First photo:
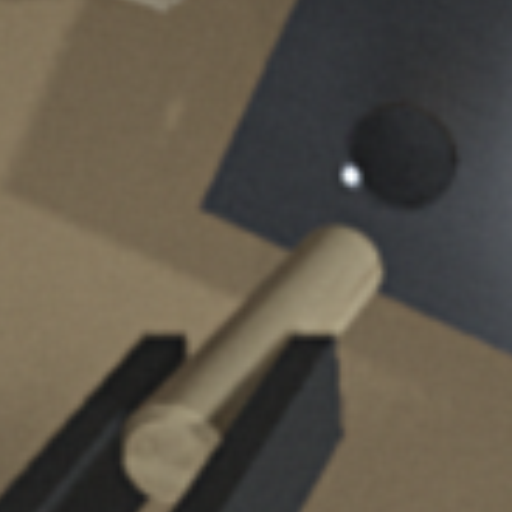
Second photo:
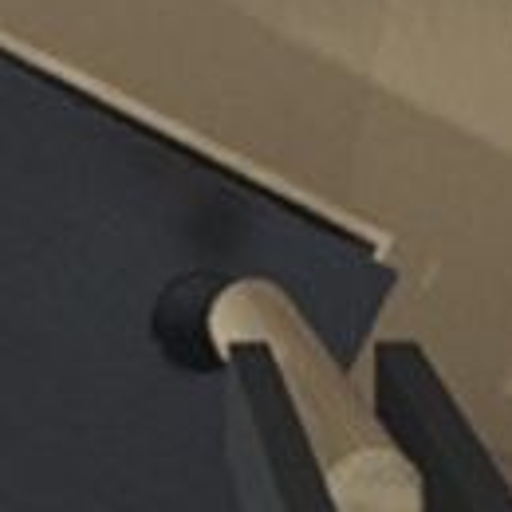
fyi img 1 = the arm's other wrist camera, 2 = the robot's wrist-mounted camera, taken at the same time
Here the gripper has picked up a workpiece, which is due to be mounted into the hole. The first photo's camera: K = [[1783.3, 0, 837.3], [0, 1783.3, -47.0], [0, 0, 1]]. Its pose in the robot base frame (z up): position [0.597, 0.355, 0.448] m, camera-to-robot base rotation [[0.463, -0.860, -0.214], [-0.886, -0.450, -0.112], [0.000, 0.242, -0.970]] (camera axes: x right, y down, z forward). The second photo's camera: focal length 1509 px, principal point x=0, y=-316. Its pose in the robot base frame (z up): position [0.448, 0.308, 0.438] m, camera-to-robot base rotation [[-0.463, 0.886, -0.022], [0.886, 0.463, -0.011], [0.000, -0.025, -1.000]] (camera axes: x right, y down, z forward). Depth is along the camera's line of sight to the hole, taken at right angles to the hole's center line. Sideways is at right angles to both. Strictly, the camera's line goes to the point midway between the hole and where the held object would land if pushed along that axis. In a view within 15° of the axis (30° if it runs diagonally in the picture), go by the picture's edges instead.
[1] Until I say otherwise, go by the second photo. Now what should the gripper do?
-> Swing the workpiece's rear end 5.0° to the left, pivoting on its tip. Shift the workpiece 5.7 mm to the left and 5.4 mm further from the camera. Then guide it straight in.
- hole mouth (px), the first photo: x=399, y=157
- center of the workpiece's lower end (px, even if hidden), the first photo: x=341, y=263
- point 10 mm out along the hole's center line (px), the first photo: x=379, y=188
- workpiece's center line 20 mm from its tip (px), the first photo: x=271, y=342
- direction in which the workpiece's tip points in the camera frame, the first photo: [0.09, -0.24, 0.97]
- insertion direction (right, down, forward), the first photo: [0.00, -0.24, 0.97]
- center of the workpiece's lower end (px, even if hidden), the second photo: x=250, y=318
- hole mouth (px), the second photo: x=204, y=327
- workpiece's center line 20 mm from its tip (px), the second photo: x=299, y=393
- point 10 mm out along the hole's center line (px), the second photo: x=215, y=360
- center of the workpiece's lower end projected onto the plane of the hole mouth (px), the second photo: x=230, y=271
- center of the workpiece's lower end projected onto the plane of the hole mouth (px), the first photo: x=374, y=211
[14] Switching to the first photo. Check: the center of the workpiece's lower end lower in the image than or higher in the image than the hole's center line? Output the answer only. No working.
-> lower
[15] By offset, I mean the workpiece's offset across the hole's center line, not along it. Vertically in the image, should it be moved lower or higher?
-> Higher
